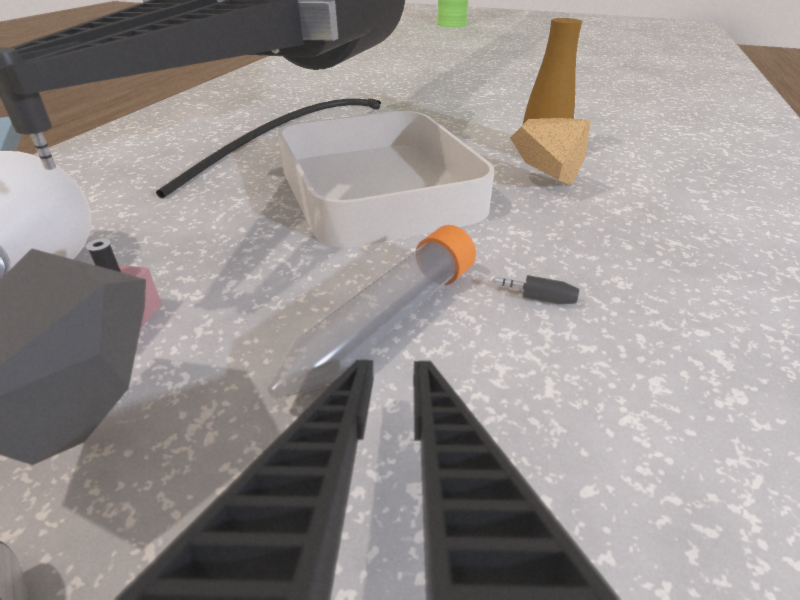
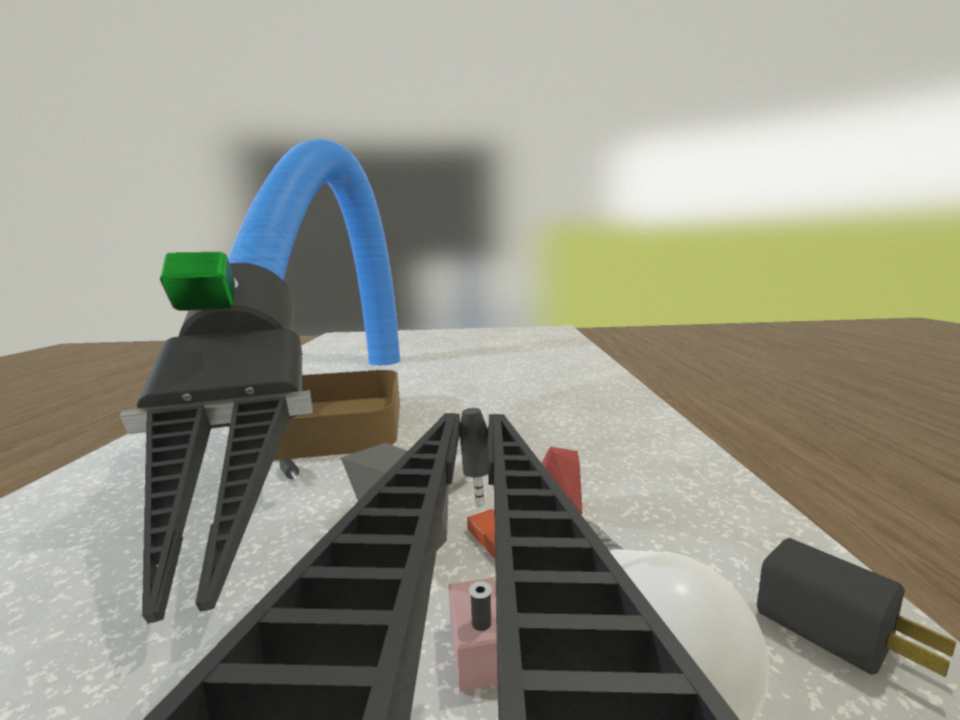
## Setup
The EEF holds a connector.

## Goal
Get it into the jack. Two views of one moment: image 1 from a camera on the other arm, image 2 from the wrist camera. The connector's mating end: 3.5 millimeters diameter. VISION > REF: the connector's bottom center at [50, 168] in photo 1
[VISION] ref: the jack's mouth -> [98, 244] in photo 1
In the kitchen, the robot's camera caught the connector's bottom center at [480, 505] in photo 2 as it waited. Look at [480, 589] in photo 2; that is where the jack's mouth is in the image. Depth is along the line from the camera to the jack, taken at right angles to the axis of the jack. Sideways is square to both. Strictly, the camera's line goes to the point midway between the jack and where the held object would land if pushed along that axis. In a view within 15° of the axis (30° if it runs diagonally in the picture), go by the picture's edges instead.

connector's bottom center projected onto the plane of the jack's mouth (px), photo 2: [483, 581]

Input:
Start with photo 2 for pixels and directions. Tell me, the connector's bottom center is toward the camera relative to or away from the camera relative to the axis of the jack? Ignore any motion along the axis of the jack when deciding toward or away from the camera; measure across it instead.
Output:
away

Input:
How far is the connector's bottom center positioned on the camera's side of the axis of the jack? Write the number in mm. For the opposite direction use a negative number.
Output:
-4.5
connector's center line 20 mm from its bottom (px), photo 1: [26, 109]
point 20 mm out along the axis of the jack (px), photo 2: [478, 543]

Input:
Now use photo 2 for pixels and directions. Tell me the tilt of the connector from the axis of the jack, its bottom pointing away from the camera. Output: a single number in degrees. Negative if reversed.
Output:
-1

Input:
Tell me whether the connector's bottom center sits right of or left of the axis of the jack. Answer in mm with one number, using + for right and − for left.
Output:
1.2
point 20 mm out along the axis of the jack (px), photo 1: [78, 196]
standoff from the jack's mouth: 32.4 mm
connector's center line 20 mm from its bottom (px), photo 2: [475, 455]
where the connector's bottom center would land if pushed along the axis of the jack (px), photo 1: [86, 249]
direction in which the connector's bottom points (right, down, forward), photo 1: [-0.05, 0.77, 0.64]
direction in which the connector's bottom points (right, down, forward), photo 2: [0.09, 0.97, 0.21]

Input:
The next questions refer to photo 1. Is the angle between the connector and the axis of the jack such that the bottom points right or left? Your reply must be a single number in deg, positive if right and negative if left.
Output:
-1

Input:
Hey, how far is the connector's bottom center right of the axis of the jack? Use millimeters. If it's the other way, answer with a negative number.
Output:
-4.3

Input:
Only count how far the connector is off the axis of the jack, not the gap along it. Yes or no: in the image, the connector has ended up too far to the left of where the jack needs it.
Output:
Yes
